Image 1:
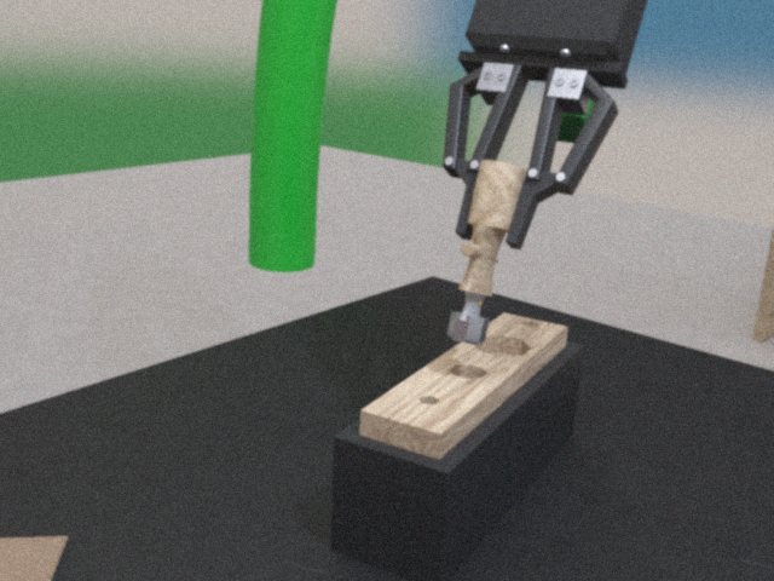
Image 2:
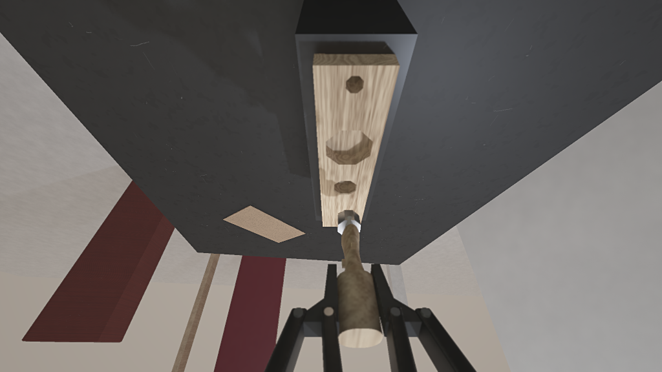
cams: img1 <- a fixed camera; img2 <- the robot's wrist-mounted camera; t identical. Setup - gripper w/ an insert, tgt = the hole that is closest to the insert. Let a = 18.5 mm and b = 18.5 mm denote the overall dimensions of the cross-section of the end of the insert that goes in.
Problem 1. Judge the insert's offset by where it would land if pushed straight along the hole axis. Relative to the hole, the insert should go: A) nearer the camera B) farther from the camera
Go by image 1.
B
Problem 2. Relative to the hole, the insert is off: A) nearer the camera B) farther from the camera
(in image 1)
A
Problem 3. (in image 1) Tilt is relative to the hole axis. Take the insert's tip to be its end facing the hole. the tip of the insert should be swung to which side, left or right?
right
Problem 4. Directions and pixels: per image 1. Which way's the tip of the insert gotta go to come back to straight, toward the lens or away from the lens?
Away
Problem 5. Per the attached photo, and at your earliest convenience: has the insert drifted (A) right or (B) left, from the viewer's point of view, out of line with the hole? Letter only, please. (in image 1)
B
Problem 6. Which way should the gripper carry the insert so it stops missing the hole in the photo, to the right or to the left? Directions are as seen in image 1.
It should carry it to the right.
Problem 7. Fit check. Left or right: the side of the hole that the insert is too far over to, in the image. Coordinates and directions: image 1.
Left
